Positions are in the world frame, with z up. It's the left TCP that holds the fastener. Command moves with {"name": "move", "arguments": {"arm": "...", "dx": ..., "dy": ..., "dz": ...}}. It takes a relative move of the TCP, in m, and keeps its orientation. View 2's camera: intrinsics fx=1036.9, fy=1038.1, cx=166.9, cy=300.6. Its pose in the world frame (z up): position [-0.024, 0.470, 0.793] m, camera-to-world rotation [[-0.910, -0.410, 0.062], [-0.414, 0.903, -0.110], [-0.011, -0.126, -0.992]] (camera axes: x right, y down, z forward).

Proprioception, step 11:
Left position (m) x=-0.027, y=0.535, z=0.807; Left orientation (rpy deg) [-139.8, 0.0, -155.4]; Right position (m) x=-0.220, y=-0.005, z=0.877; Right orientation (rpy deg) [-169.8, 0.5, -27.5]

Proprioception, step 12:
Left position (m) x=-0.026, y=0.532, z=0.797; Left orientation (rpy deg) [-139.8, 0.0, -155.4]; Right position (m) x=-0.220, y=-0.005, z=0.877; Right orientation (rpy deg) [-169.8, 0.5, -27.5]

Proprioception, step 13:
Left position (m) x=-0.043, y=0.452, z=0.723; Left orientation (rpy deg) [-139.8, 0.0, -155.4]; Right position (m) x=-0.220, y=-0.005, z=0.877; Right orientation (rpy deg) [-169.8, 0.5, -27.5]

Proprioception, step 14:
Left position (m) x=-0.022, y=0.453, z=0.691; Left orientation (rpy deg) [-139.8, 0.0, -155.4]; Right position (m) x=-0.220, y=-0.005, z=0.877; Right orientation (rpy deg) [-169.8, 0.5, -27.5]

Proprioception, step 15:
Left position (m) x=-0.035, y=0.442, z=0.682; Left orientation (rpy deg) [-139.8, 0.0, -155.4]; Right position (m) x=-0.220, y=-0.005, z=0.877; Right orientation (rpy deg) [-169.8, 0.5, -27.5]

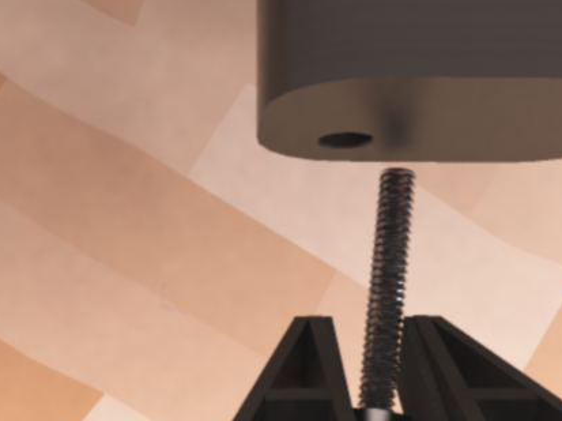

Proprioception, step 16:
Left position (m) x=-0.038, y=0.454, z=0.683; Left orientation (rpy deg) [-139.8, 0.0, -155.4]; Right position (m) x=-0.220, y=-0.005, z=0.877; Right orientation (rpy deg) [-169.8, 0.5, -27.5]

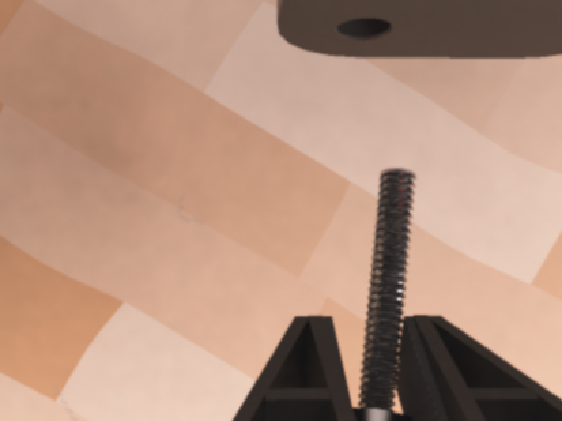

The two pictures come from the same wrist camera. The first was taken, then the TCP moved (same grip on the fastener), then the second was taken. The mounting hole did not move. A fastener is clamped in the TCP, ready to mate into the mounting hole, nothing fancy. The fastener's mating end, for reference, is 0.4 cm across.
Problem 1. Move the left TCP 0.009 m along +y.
{"name": "move", "arguments": {"arm": "left", "dx": 0.000, "dy": 0.009, "dz": 0.000}}

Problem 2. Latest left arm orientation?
[-139.8, 0.0, -155.4]
